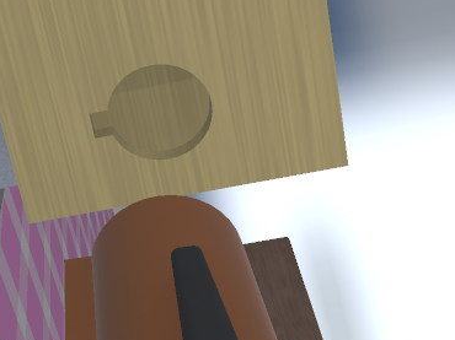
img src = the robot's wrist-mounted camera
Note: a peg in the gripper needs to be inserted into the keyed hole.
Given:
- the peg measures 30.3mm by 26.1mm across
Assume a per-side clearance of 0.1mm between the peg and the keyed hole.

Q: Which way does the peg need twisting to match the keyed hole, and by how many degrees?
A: Counterclockwise, 4°
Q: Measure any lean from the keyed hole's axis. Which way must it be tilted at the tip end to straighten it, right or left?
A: right
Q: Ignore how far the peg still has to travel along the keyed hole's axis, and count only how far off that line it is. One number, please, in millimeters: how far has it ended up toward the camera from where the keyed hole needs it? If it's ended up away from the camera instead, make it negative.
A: +6 mm
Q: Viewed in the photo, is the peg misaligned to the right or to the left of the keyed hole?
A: Left
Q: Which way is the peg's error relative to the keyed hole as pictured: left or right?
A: Left
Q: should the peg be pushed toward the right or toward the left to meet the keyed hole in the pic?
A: toward the right
